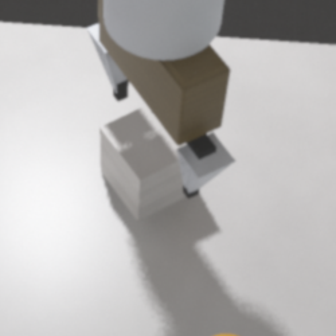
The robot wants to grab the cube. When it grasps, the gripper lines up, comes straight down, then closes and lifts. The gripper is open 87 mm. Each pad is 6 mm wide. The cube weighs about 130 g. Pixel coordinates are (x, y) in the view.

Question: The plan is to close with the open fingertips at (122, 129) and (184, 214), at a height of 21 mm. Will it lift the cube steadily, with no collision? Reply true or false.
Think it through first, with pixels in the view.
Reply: Way in: clear.
The fingers overlap it by 32 mm from their tips.
Width at the pads: 52 mm
Once gripped, the pads press on it head-on.
Weight: about 130 g
Center of mass: (150, 159), 2 mm horizontally from the middle of where it's gripped
The pads can hold that.
Answer: true
